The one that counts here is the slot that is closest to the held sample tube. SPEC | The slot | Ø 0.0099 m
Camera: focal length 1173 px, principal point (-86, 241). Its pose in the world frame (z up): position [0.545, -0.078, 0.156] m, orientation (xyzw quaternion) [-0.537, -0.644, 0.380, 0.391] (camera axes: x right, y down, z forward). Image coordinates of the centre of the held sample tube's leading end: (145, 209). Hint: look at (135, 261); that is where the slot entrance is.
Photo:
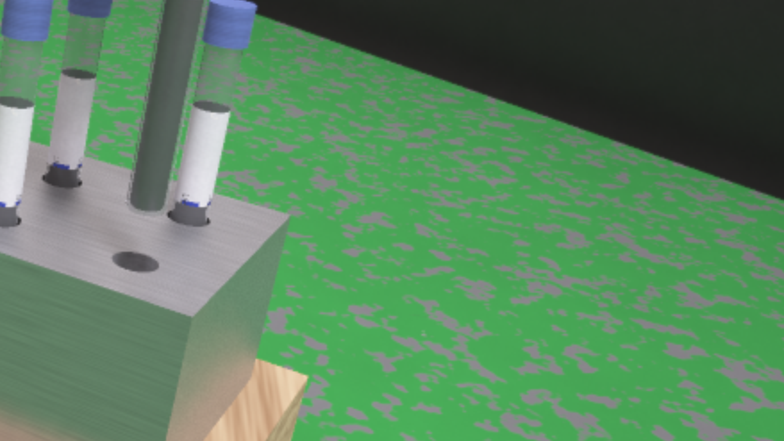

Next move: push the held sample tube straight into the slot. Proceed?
Yes. It's lined up and straight, so slide it straight in.

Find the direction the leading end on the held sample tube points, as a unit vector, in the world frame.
[0.01, 0.00, -1.00]

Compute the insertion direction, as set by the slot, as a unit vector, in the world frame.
[0.00, 0.00, -1.00]
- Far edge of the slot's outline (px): (137, 252)
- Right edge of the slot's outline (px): (159, 266)
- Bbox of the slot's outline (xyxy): [111, 251, 159, 272]
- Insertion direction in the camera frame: [-0.10, 0.91, 0.41]
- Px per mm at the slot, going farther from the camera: 1.9
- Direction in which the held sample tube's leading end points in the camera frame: [-0.09, 0.91, 0.40]
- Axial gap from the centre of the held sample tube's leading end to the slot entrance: 12 mm
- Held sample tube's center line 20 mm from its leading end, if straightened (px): (163, 115)
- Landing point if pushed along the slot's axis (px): (135, 261)
